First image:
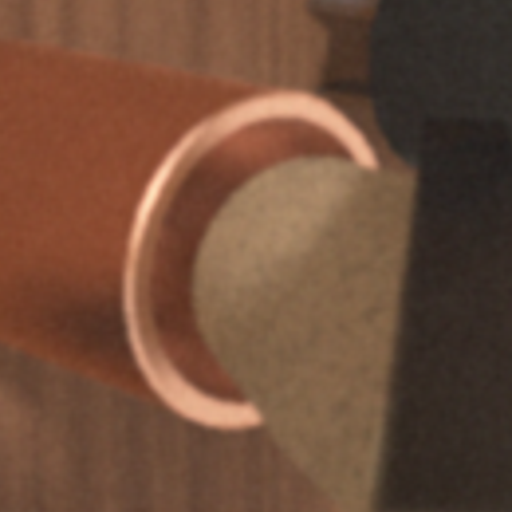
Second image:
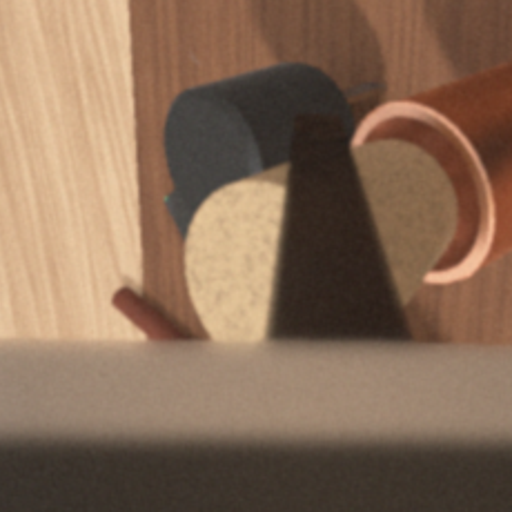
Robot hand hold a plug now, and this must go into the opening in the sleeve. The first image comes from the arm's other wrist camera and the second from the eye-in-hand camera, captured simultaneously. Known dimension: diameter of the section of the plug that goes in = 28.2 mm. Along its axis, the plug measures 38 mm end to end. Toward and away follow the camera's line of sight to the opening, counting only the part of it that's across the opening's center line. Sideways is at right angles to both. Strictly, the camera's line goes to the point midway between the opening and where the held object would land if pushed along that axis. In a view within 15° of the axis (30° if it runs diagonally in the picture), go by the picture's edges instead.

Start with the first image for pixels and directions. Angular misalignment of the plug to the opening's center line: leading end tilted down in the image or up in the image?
up
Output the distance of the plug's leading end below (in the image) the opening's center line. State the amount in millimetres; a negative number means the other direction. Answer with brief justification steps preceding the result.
Leading end at x=301, y=270, opening at x=269, y=260
Gap along the axis ≈ 4.8 mm
Pushed straight in, it lands at x=268, y=260
Its miss has a component of 0.6 px down in the image
Scale that way ≈ 10.35 px/mm
Offset = 0.6 / 10.35 = 0.1 mm
Answer: 0.1
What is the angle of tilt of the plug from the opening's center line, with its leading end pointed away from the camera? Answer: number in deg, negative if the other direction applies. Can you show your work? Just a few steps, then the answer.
Leading end at x=301, y=270
10 mm back along its center line: x=354, y=304
If it were straight, that would be at x=374, y=291
The difference has a component of 13.4 px closer to the camera
At about 7.5 px/mm, that's 13.4 / 7.5 = 1.8 mm
Its rear end leans asin(1.8 / 10) = 10° that way, so its leading end points farther from the camera
Answer: 10
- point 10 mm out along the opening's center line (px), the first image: x=340, y=280
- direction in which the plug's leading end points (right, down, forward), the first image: [-0.59, -0.23, 0.77]
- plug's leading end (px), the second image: x=397, y=203
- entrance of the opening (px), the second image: x=414, y=194
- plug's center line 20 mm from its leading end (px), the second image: x=337, y=241
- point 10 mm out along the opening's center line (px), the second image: x=376, y=212
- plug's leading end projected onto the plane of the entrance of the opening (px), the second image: x=415, y=195
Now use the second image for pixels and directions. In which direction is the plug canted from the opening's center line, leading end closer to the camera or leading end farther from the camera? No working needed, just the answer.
farther
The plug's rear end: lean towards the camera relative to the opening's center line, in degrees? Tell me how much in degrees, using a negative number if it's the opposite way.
14
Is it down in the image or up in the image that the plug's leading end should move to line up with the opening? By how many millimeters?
0.1 mm up
